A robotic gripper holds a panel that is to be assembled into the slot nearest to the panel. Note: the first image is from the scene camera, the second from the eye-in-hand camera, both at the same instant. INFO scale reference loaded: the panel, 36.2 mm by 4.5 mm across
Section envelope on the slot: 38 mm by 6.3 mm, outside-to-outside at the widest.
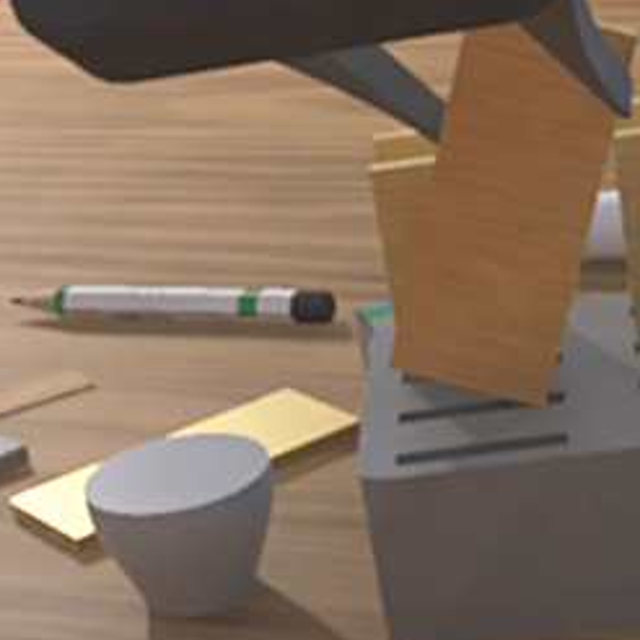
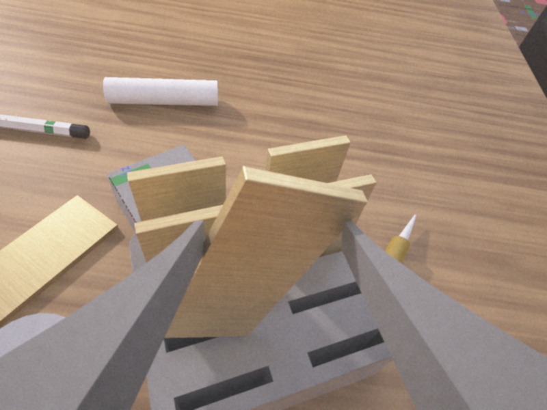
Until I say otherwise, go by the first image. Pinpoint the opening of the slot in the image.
[481, 407]
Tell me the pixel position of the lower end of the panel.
[467, 385]
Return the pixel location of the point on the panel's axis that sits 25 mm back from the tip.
[491, 282]
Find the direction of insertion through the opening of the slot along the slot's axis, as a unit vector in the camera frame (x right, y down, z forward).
[0.14, 0.90, 0.41]
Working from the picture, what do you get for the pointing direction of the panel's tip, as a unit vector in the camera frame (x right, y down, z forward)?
[-0.22, 0.90, 0.39]
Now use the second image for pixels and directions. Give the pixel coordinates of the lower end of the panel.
[205, 331]
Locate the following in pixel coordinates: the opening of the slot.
[210, 331]
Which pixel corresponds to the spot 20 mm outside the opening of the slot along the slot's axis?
[209, 314]
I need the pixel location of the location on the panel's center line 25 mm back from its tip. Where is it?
[226, 302]
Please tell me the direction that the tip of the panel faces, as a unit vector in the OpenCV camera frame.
[-0.42, 0.65, 0.63]
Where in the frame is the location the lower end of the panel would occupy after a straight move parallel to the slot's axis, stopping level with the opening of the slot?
[206, 336]
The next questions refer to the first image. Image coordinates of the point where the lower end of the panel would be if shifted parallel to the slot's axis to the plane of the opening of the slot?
[471, 411]
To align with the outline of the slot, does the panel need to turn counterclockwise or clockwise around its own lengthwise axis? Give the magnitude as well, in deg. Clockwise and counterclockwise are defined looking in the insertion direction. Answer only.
Counterclockwise, 9 degrees
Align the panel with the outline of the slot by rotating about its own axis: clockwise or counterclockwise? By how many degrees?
Counterclockwise, 9 degrees
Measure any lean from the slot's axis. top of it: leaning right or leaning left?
right
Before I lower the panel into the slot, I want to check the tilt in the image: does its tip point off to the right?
No
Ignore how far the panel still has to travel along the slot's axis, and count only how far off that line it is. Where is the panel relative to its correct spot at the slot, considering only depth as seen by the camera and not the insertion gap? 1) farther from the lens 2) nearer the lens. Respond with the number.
2
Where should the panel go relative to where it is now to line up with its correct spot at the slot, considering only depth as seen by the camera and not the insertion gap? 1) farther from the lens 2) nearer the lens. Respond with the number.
1
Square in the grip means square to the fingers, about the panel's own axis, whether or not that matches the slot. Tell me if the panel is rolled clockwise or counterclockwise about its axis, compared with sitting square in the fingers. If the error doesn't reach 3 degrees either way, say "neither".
Counterclockwise
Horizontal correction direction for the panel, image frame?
right
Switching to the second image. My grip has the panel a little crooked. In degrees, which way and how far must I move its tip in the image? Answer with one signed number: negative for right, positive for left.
-21°
